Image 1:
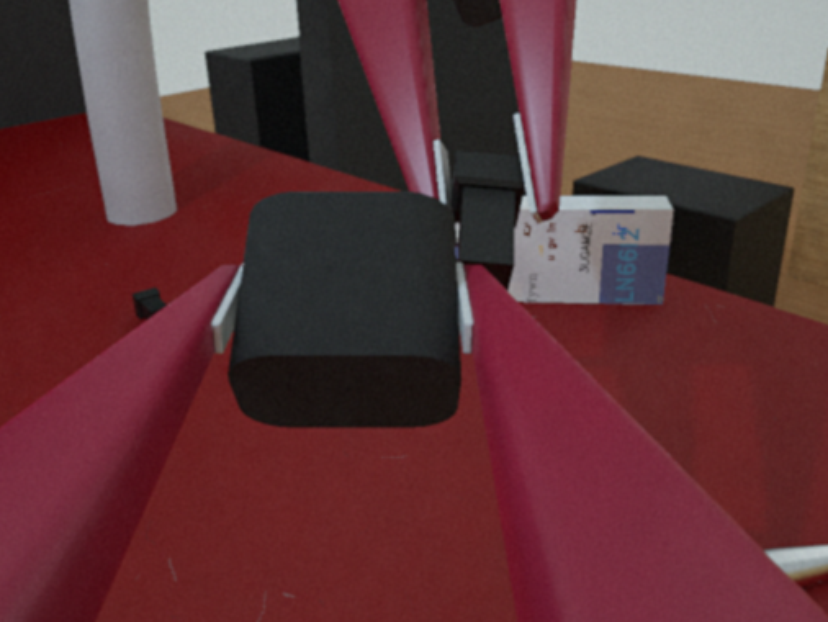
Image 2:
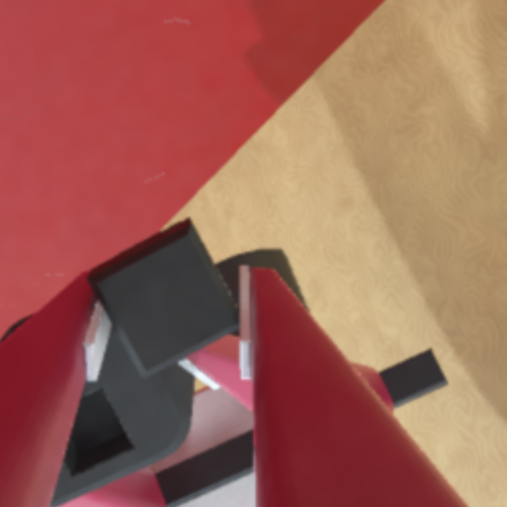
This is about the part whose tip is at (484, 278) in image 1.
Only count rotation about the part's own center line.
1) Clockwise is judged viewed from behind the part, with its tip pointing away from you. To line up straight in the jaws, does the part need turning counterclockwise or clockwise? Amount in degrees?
clockwise, 27 degrees
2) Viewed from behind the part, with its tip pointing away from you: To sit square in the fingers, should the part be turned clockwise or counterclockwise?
clockwise
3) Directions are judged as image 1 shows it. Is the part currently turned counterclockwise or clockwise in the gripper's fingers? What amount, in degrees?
clockwise, 27 degrees
